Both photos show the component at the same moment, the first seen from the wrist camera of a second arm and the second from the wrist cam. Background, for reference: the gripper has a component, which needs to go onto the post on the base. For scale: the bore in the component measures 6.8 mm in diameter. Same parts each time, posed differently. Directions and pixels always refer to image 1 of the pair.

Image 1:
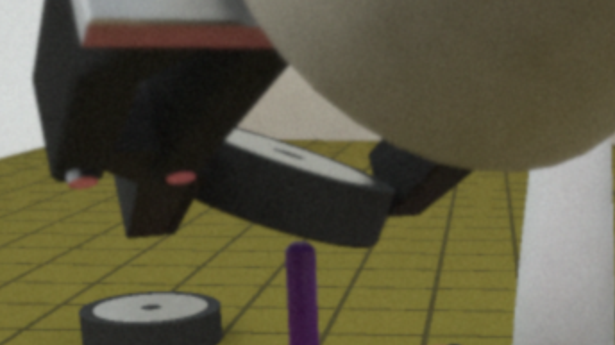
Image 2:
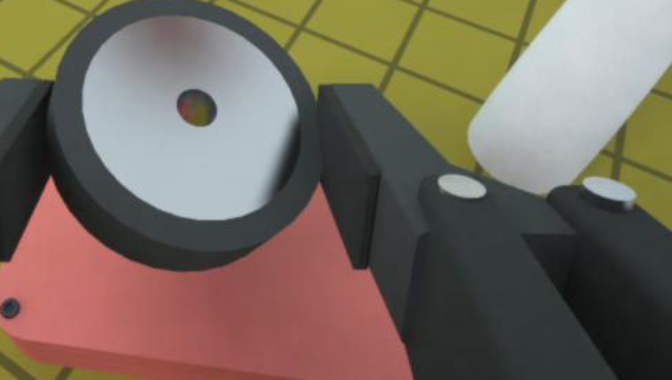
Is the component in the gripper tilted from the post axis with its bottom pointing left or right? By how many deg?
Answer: Left, 19 degrees
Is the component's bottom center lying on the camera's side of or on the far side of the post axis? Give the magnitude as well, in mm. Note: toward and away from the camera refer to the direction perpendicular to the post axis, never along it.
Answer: Camera's side, 5.6 mm
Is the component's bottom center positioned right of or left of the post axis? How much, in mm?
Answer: Left, 5.5 mm
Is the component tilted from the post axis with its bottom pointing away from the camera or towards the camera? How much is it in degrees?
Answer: 0 degrees

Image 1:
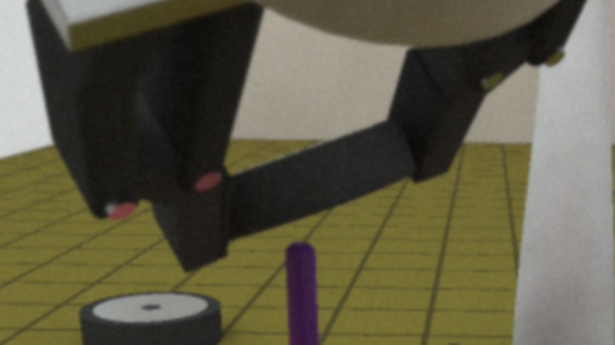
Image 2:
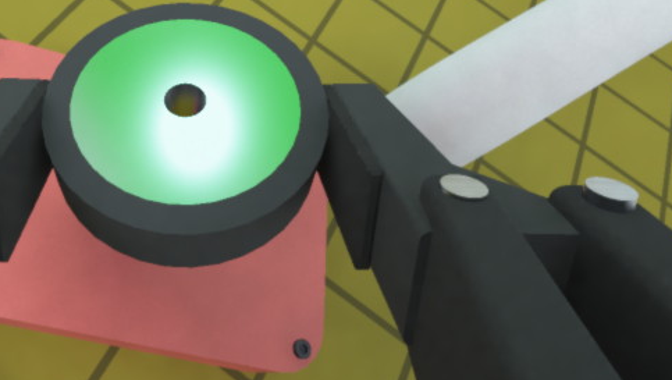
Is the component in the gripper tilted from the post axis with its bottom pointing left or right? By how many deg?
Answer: Right, 19 degrees
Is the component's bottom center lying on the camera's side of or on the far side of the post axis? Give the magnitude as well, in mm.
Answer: Far side, 1.9 mm
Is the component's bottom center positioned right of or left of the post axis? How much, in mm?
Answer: Right, 3.9 mm
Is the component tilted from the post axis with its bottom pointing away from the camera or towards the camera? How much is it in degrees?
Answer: Towards, 6 degrees

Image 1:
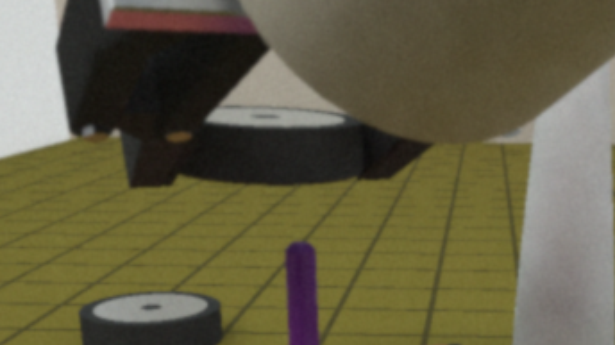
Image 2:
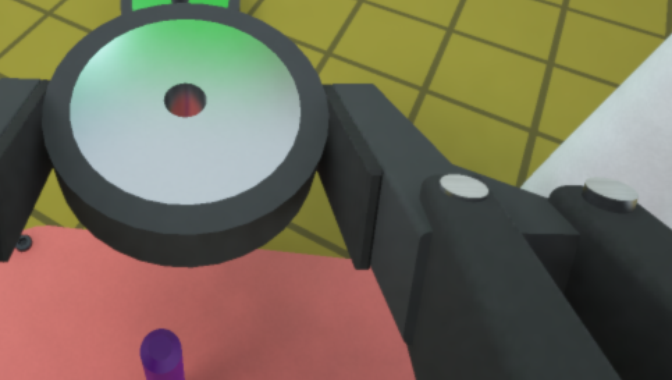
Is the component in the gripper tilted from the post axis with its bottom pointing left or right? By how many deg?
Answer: Left, 2 degrees
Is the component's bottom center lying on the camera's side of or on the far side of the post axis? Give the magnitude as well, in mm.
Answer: Far side, 29.3 mm
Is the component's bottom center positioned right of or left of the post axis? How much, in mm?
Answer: Left, 6.7 mm
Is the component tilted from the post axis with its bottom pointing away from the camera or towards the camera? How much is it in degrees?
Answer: Away, 2 degrees

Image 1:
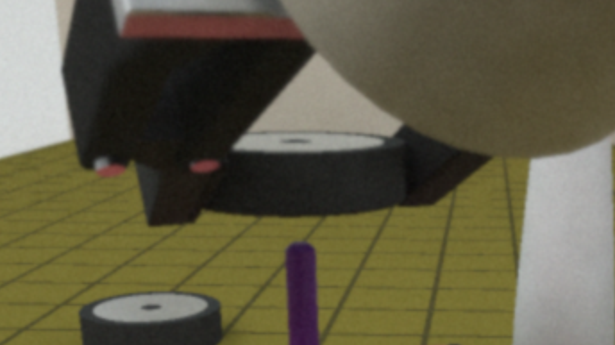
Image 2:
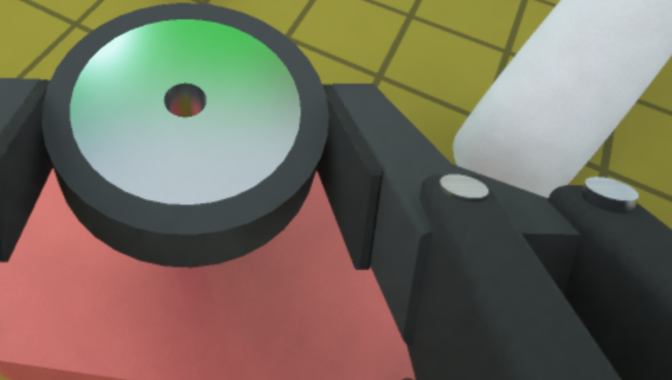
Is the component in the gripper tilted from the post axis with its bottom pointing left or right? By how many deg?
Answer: 0 degrees
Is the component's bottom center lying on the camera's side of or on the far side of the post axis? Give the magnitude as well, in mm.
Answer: 0.0 mm
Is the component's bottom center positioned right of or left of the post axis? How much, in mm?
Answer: 0.0 mm
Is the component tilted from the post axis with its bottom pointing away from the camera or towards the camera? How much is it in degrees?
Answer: 0 degrees

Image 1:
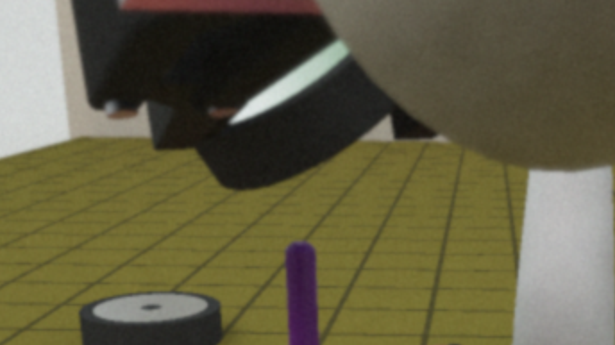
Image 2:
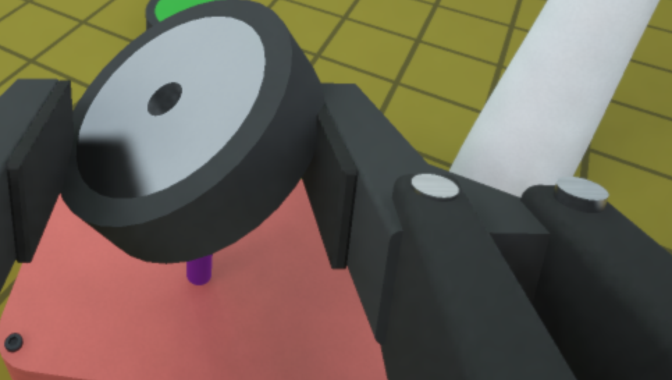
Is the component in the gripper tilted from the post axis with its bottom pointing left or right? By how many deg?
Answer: Right, 30 degrees
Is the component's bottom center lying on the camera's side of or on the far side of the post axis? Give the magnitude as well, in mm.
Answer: Camera's side, 11.4 mm
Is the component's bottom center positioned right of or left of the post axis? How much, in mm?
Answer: Right, 4.3 mm
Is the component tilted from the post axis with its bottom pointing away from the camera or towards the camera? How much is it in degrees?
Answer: Away, 15 degrees
